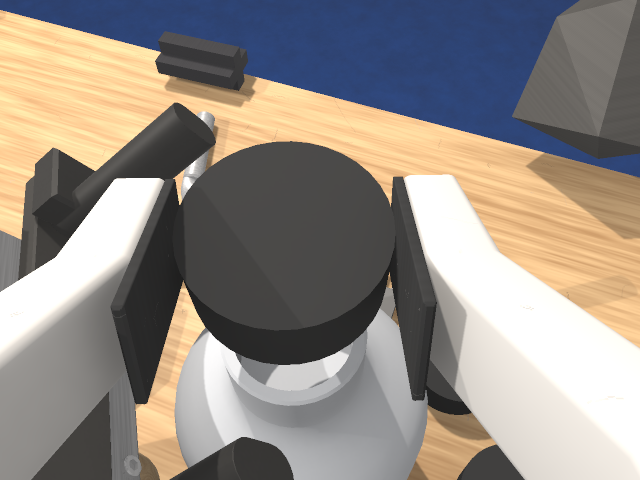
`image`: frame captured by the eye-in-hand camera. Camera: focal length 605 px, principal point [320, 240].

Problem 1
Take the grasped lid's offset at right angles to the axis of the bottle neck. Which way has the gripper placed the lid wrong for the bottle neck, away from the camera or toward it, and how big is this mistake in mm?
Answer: Away from the camera, 3.1 mm.
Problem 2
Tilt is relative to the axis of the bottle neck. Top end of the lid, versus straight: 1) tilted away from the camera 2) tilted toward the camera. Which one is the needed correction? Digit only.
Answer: 1
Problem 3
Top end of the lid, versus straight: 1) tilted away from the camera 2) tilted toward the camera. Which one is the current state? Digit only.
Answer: 2
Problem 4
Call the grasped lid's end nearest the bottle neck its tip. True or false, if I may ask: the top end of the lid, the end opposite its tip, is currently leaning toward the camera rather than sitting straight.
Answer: True
